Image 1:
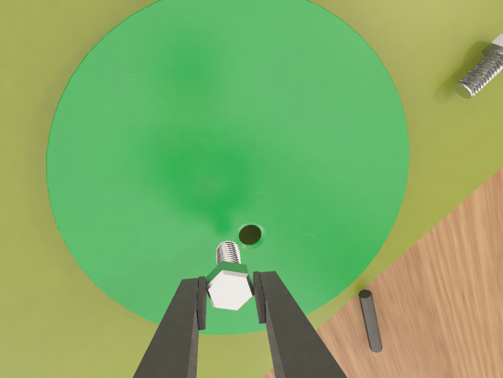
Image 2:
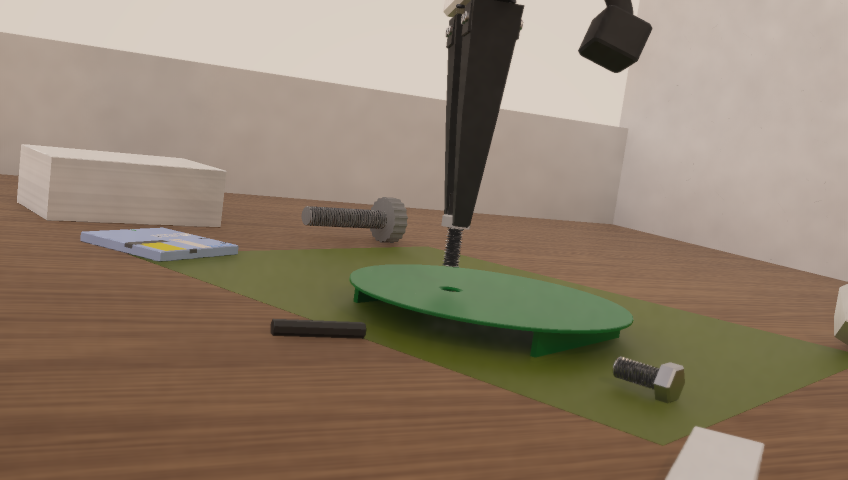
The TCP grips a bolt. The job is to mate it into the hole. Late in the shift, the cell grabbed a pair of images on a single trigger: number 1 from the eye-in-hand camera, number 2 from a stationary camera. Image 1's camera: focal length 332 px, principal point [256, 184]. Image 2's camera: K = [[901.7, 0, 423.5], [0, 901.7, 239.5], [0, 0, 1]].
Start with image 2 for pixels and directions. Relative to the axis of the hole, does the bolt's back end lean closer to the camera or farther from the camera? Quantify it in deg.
4° farther

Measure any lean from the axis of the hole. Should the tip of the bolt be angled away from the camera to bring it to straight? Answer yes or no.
yes

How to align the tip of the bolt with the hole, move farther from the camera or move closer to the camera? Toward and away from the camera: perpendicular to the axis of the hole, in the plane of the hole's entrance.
Closer

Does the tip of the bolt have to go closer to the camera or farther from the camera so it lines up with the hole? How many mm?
11.5 mm closer
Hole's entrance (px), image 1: [250, 236]
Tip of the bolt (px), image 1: [227, 250]
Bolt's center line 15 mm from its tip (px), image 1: [229, 270]
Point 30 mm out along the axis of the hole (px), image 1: [263, 272]
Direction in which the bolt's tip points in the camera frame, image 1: [-0.11, -0.32, 0.94]
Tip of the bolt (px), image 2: [450, 266]
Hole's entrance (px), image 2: [450, 289]
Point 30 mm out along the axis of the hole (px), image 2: [458, 236]
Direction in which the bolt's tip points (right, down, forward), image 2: [-0.13, 0.99, 0.06]
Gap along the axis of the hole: 11.0 mm
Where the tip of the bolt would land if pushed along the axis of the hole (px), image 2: [448, 285]
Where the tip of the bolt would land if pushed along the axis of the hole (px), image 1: [225, 238]
